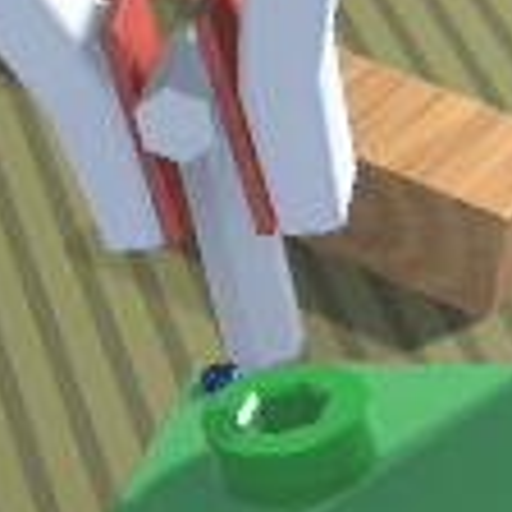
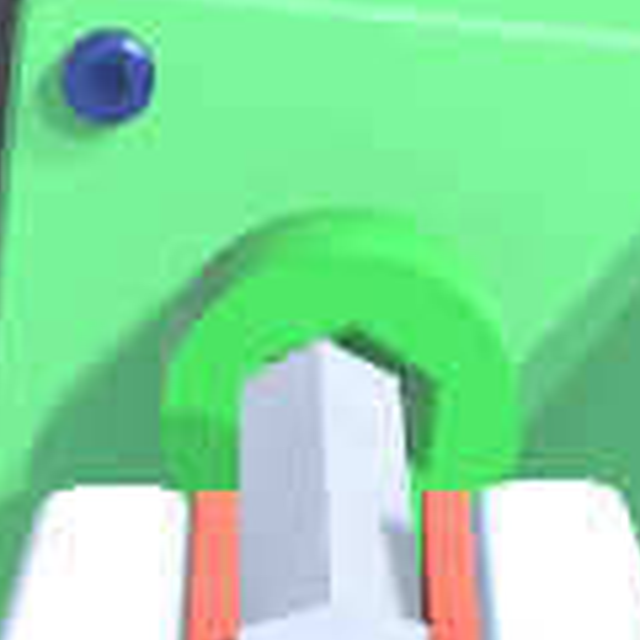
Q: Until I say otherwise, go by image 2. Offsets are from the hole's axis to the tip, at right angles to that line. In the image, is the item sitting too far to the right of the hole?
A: No
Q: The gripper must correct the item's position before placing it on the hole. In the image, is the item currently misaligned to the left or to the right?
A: To the left
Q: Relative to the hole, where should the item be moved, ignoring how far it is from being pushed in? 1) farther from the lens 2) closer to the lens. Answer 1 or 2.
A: 1
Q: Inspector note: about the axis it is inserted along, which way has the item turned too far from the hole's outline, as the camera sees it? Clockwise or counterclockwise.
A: counterclockwise
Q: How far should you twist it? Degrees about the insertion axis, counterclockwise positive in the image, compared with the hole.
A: -8
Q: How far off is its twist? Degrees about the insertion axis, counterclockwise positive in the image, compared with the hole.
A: +8
